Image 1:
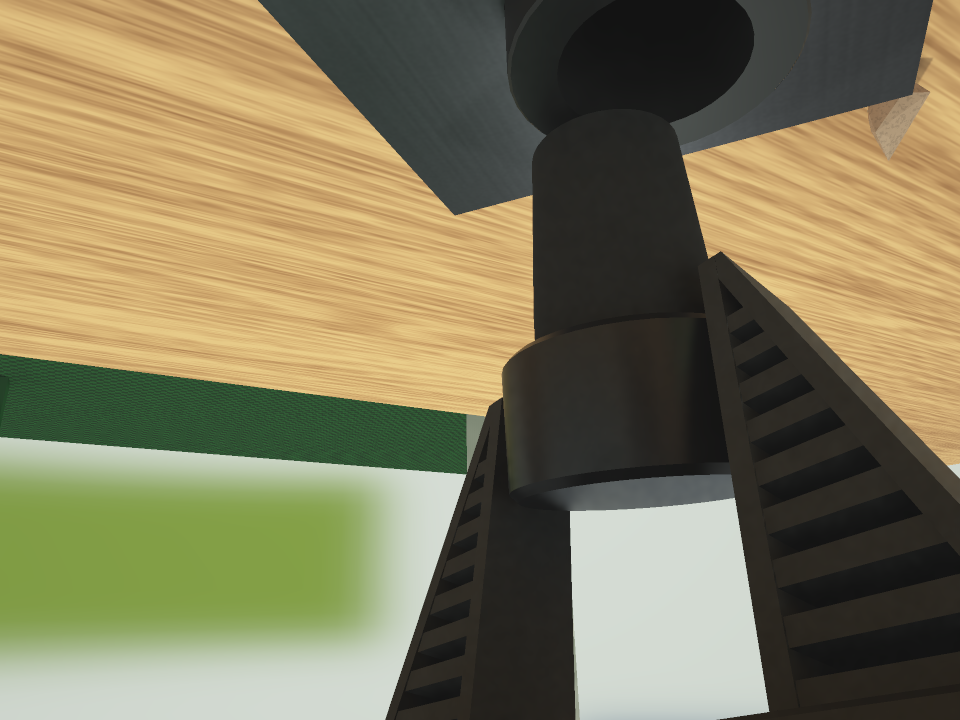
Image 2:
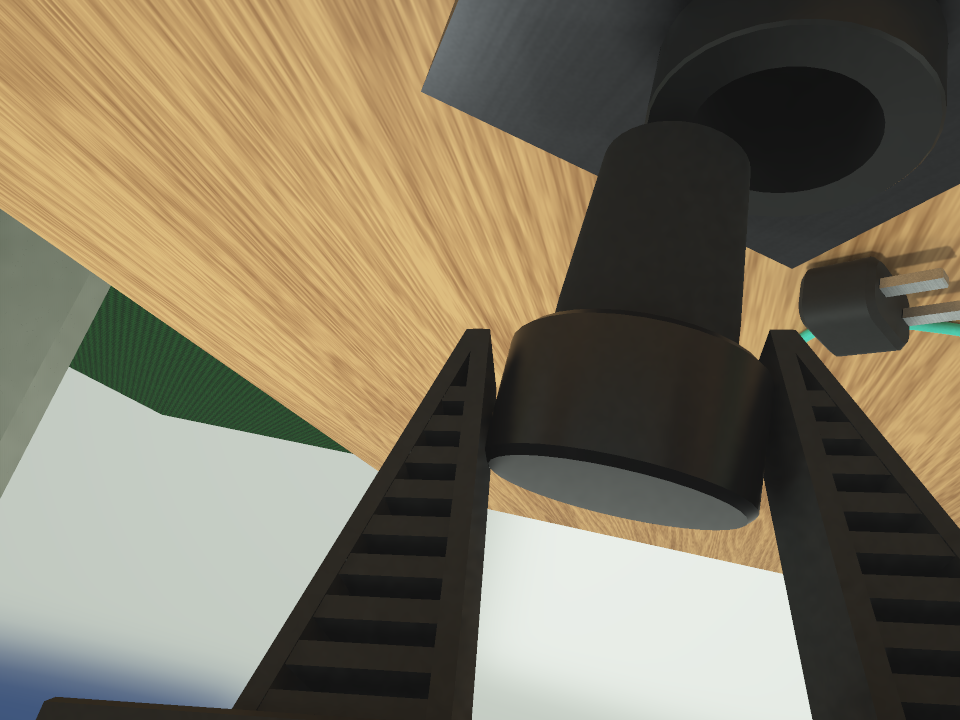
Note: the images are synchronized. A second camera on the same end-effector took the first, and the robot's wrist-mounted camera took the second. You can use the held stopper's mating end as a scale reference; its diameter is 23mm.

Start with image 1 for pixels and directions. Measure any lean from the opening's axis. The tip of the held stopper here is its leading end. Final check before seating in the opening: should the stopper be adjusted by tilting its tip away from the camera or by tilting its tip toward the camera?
It should be adjusted by tilting its tip 2° away from the camera.
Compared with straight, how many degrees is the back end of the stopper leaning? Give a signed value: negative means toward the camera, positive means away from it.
+2°
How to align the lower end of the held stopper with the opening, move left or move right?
Right
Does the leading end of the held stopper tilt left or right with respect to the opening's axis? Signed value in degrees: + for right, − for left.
-1
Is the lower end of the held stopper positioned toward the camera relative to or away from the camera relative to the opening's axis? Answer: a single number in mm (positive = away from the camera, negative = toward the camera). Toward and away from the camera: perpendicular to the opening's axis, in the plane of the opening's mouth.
+11.3
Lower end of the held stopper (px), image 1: [603, 156]
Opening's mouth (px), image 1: [652, 65]
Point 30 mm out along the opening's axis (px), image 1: [682, 286]
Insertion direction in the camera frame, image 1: [-0.02, -0.94, 0.34]
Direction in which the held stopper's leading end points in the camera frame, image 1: [-0.05, -0.95, 0.32]
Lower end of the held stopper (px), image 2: [674, 170]
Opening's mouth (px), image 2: [781, 136]
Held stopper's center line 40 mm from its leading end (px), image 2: [622, 441]
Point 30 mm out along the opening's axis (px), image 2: [756, 339]
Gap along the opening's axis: 3.7 mm
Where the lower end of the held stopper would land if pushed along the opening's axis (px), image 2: [678, 149]
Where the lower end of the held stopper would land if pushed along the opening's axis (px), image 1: [601, 134]
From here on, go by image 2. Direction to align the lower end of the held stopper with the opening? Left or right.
Right
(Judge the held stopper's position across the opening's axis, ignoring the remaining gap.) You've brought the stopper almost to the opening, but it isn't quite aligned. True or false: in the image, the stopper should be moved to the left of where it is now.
False
